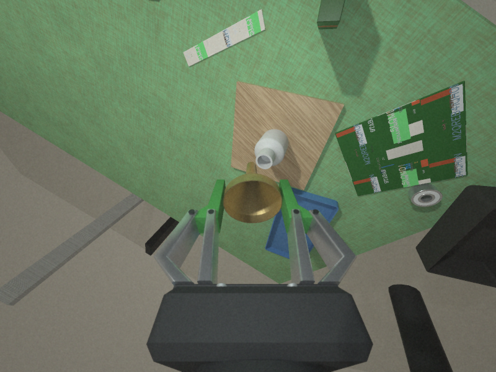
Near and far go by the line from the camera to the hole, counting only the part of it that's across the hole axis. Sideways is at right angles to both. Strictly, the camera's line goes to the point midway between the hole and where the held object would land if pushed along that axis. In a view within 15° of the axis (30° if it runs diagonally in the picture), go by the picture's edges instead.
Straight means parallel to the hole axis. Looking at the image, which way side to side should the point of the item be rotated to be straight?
Right
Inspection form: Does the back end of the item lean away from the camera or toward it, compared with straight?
The back end leans 9° toward the camera.
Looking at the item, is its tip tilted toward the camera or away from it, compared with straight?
away
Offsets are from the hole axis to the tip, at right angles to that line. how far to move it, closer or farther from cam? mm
farther, 3.1 mm
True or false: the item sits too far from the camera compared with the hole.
False
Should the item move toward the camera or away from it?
away
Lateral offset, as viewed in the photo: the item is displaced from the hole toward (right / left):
Left
